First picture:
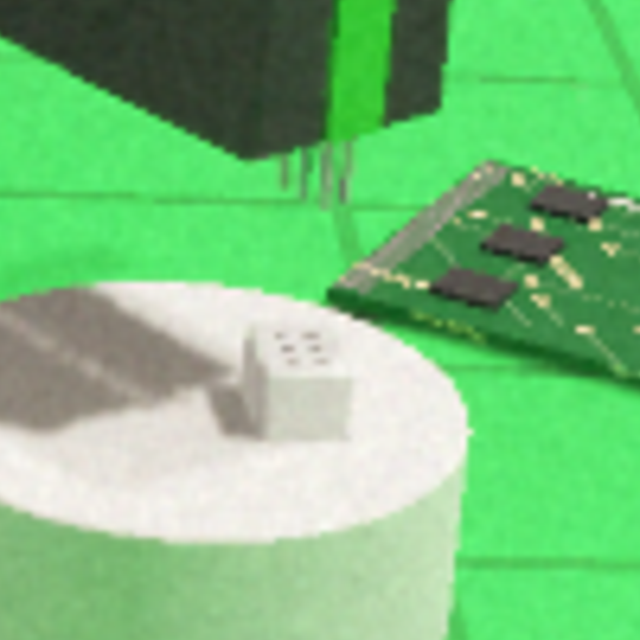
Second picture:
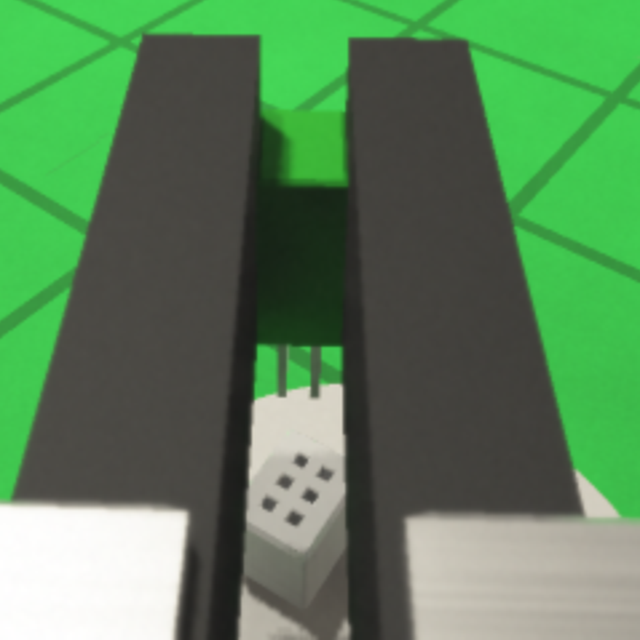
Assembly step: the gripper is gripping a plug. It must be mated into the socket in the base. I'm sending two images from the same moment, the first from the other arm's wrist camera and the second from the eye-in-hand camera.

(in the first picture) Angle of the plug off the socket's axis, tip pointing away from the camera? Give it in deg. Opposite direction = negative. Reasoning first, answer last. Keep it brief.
If it were straight, the plug would be seen about 67° from end-on
It's seen about 67° from end-on
Its upper end leans 67 - 67 = 0°
So: 0

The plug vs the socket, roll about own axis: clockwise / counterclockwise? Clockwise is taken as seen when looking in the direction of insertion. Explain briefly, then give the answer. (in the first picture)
Across its tip, its midline runs from (299, 199) to (328, 191)
Matched to the socket, that would run from (295, 195) to (332, 195)
So it's rolled about 31° counterclockwise
So: Counterclockwise

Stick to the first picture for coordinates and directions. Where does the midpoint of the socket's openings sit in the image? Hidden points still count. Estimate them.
(300, 347)

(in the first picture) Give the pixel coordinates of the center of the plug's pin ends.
(314, 195)

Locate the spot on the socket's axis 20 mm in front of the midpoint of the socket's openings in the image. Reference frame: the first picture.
(318, 135)

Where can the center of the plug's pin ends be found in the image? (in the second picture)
(298, 368)

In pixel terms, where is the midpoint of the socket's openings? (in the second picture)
(297, 488)

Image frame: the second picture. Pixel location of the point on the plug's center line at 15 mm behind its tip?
(301, 220)

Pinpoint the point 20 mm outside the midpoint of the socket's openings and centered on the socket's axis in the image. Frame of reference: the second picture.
(301, 316)

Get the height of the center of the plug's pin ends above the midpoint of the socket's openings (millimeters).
14.5 mm

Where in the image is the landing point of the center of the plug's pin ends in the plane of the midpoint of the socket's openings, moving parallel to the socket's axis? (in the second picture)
(296, 488)

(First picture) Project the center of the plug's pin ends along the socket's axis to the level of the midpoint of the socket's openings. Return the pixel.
(301, 347)
